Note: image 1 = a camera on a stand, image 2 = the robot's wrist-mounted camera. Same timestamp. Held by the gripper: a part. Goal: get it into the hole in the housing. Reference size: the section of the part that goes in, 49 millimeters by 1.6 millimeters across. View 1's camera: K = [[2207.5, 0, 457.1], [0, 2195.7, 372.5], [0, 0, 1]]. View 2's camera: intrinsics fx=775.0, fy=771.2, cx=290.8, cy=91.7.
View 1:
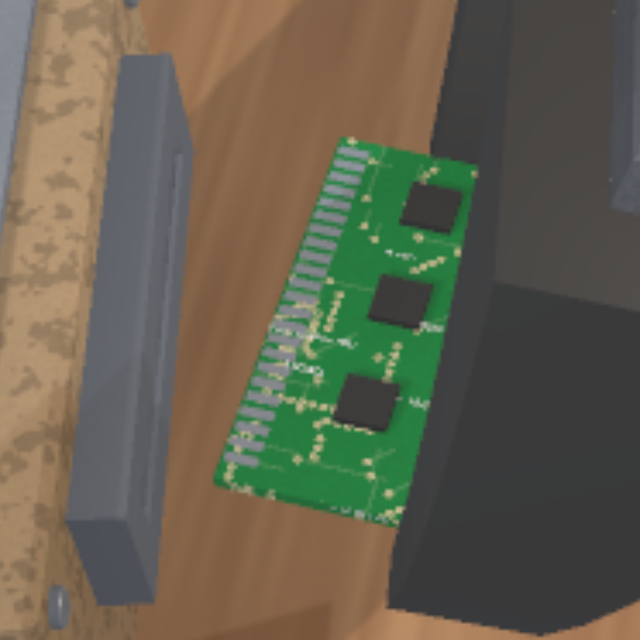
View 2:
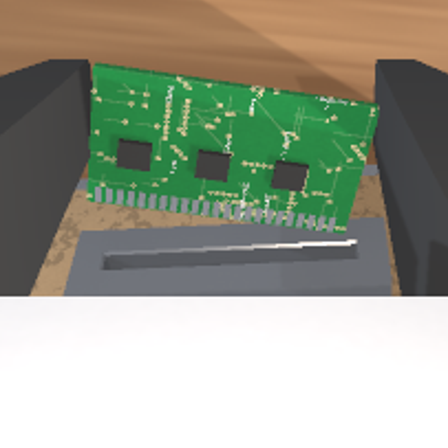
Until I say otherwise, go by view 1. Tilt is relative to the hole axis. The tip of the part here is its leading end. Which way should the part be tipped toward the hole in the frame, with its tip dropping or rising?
dropping

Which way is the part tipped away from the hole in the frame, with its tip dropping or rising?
rising

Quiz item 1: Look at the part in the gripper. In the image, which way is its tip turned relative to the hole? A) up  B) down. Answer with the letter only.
A

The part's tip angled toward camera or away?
away

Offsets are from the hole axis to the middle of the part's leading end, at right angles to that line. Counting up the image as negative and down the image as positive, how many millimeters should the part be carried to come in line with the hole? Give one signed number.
+0.9 mm

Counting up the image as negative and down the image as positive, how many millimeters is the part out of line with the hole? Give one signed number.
-0.9 mm

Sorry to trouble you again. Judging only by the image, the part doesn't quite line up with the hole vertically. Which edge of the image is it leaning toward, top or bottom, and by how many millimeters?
Top, 0.9 mm
